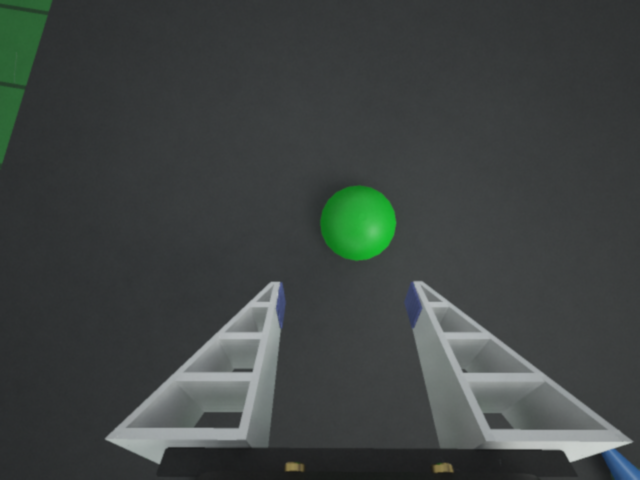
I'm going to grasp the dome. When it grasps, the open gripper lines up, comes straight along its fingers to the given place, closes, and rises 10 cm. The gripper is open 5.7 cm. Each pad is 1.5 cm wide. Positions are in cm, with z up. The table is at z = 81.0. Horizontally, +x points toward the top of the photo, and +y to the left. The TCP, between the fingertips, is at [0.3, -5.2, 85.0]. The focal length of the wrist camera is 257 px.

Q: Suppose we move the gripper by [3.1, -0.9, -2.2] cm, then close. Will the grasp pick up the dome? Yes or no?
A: No

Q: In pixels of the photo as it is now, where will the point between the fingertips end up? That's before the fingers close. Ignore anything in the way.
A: [358, 232]

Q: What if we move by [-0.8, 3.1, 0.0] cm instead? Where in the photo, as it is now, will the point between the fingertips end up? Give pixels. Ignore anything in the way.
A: [279, 309]

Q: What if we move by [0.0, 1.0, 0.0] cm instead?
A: [323, 292]

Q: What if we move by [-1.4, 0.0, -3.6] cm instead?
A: [340, 309]

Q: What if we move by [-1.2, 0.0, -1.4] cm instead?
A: [342, 313]

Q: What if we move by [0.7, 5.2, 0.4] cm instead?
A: [231, 276]
